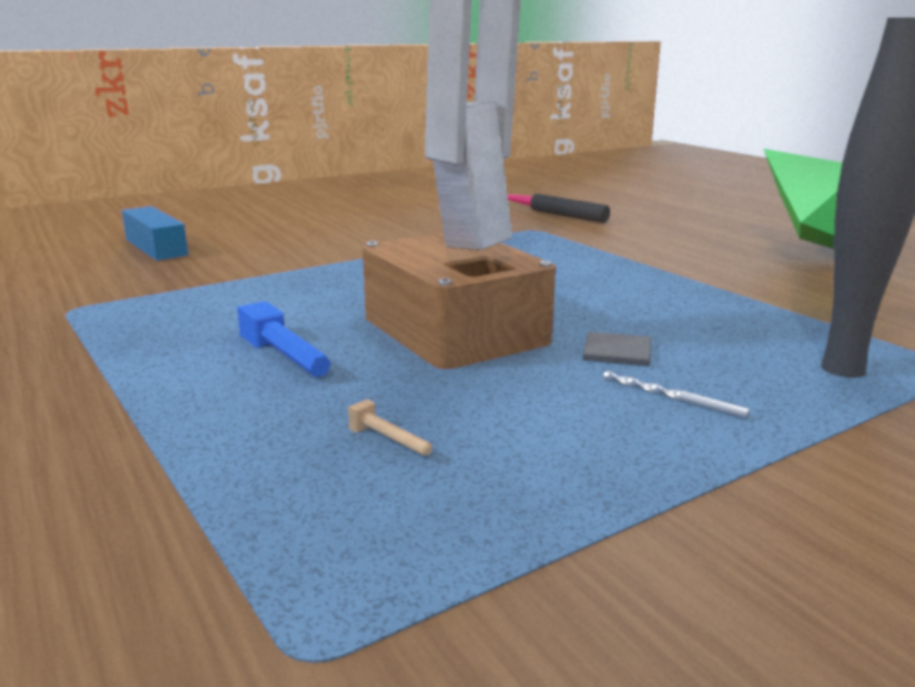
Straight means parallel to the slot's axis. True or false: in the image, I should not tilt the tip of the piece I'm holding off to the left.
False
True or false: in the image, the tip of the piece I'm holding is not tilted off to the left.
True
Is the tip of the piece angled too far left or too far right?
Too far right
